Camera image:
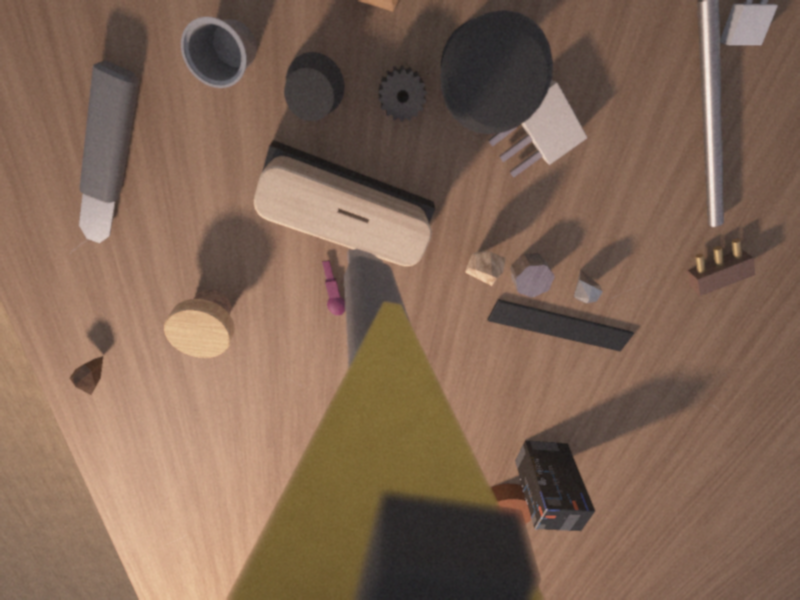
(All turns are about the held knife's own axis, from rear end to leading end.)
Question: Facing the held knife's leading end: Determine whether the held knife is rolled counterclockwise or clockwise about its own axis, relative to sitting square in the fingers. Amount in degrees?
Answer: 10° counterclockwise
